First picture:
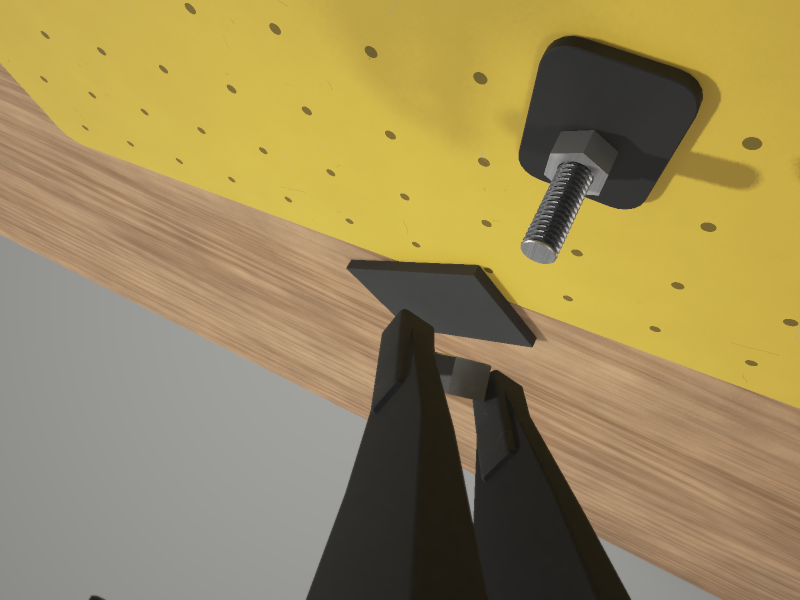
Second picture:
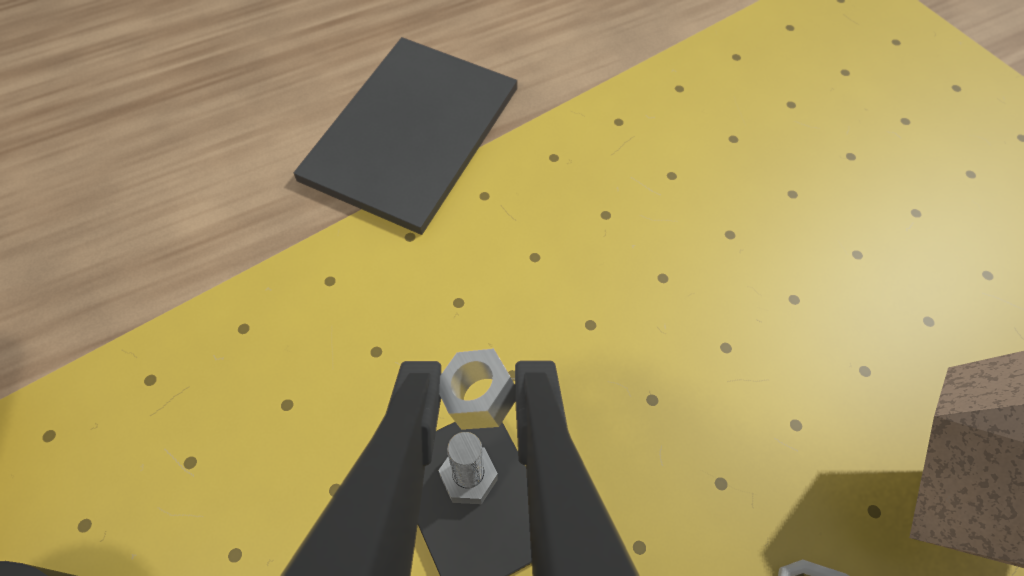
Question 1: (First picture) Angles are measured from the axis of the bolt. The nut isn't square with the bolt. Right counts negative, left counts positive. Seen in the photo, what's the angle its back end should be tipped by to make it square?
13°
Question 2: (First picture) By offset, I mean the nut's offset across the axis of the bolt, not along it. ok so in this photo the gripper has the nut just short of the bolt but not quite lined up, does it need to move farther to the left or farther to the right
farther to the right
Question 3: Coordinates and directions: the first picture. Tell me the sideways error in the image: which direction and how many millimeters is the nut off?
Left, 6.4 mm
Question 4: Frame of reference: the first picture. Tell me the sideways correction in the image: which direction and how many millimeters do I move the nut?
Right, 6.4 mm
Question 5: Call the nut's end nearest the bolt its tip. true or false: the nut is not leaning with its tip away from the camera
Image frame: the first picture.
true
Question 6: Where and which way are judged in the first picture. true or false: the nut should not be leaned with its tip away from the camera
false
